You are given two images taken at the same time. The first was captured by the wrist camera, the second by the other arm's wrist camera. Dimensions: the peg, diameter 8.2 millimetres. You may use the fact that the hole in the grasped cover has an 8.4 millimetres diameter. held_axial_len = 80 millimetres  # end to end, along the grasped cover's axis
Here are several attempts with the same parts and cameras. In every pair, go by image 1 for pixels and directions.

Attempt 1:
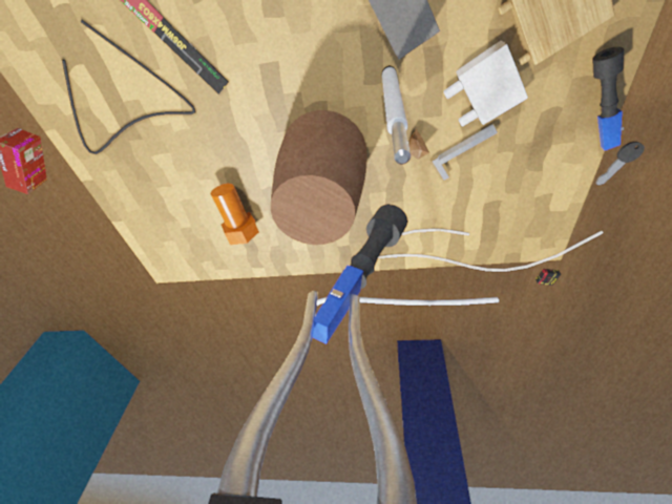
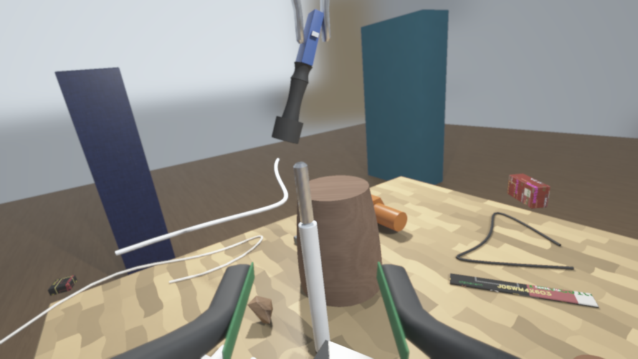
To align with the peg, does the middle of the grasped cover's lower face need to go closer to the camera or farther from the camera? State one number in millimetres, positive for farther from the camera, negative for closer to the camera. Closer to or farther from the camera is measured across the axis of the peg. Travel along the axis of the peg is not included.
-29
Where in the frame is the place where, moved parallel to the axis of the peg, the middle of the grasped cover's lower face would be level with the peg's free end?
(391, 209)
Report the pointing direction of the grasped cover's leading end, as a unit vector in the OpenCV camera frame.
[0.45, -0.61, 0.65]
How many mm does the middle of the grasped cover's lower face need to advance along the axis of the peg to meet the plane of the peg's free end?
8 mm

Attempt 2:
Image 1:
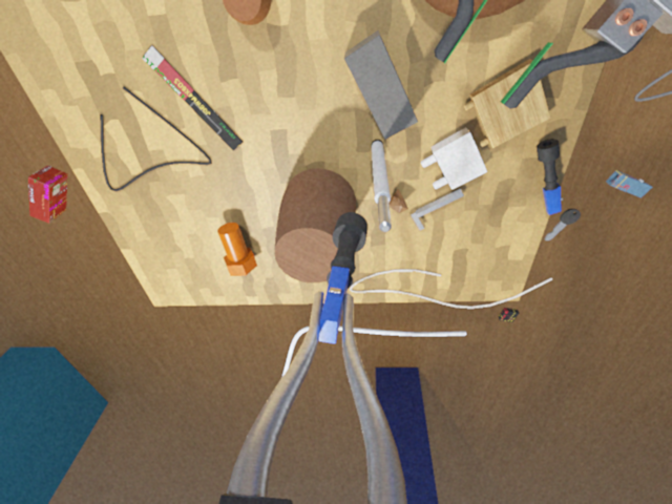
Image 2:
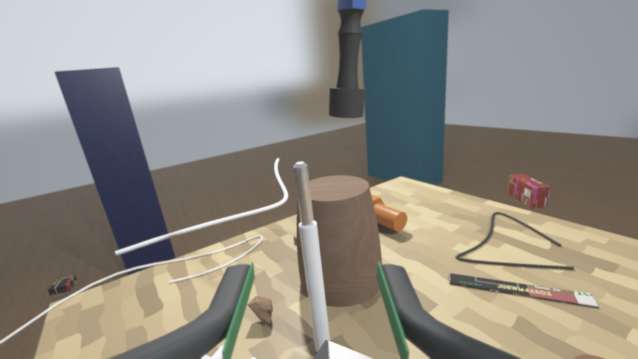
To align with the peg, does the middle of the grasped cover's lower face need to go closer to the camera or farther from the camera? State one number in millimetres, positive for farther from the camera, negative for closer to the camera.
20
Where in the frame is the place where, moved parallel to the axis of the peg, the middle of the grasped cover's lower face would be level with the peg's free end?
(352, 203)
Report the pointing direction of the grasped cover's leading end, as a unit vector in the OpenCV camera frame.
[0.15, -0.56, 0.82]
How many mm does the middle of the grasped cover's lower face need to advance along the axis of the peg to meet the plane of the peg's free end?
25 mm

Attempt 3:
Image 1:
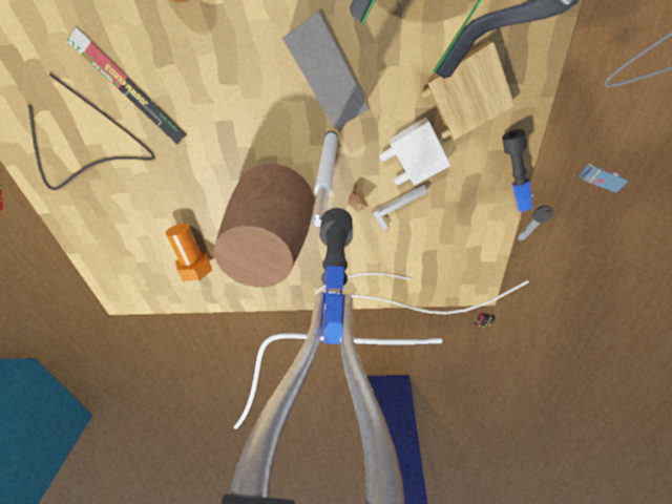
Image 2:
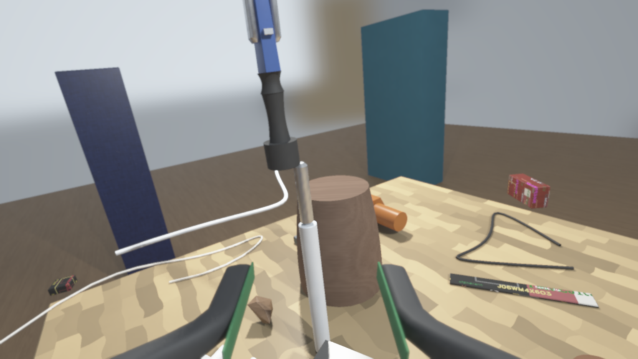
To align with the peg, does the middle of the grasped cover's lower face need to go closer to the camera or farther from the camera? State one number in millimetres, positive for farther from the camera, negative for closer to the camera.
3
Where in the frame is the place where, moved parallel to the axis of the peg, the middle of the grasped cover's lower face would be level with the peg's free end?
(336, 220)
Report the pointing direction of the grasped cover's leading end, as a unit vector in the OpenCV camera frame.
[0.02, -0.60, 0.80]
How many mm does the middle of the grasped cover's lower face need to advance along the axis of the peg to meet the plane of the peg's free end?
1 mm
